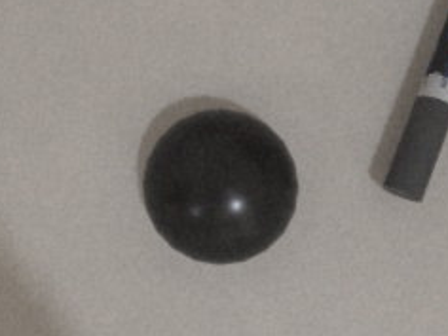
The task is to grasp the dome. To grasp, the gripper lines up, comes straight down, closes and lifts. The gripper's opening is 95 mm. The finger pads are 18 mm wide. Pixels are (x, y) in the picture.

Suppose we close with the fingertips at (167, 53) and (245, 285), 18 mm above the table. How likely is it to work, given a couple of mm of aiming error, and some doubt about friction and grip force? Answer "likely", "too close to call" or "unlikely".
too close to call
